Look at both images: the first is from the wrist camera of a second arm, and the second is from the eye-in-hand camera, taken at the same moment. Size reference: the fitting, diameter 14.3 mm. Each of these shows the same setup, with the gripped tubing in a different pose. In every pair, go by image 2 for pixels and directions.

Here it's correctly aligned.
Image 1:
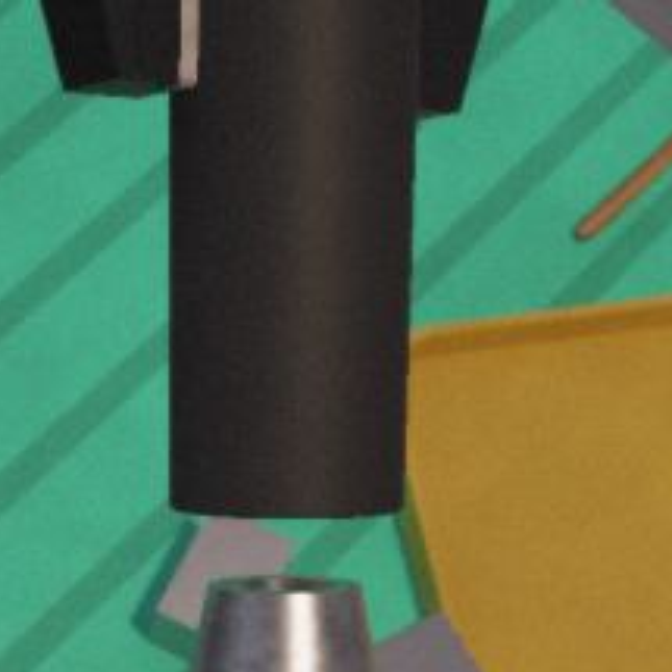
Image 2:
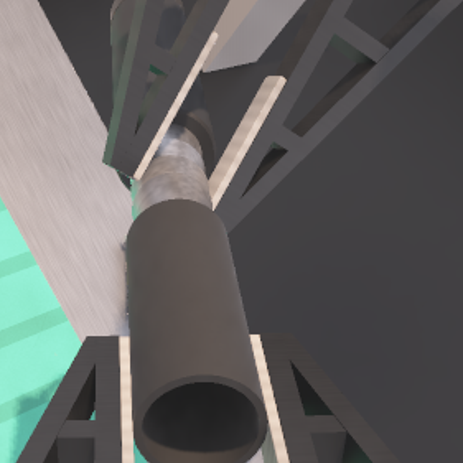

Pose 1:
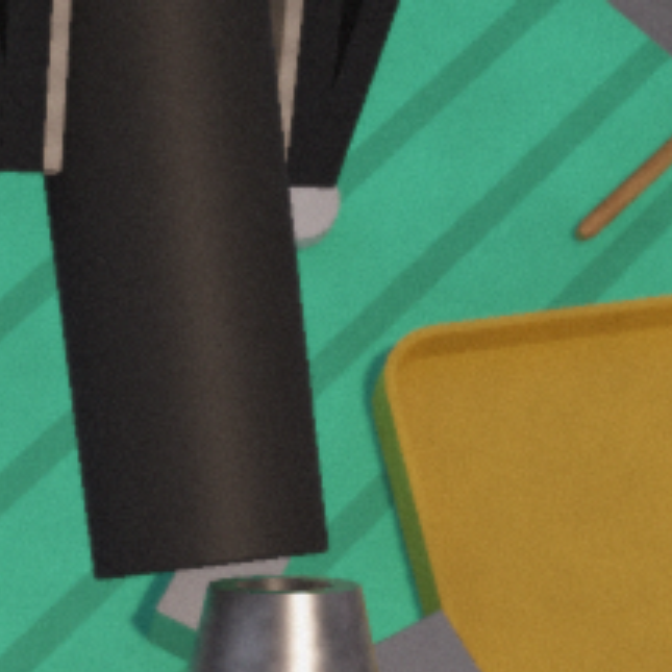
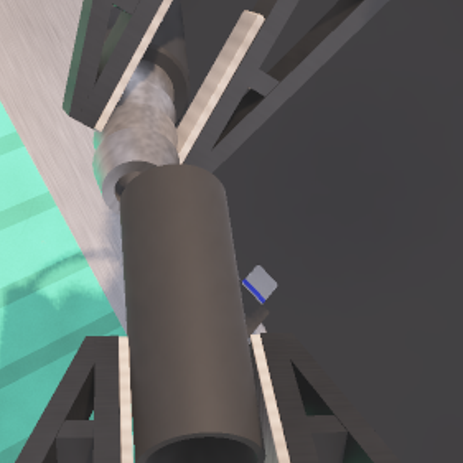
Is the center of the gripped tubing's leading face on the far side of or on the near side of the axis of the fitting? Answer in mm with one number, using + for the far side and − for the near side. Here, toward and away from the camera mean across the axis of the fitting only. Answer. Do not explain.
1.5
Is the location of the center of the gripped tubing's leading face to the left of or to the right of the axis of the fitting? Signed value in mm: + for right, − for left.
5.5
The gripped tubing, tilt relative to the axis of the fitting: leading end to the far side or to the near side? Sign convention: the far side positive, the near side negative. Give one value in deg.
-10
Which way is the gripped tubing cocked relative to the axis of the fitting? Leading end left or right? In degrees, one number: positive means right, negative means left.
-2
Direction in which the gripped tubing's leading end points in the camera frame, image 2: [-0.06, -0.81, 0.58]
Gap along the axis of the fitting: 1.5 mm
